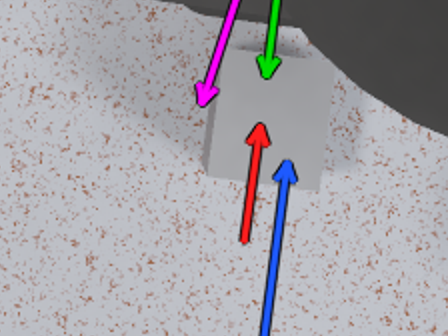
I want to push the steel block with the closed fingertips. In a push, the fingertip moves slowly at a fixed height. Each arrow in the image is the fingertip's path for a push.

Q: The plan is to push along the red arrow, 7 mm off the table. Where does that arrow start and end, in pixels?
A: From [244, 240] to [260, 127]

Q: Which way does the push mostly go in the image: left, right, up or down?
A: up

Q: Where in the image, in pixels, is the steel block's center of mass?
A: [264, 116]

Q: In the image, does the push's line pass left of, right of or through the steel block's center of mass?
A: Through it

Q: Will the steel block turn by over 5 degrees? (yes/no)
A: no
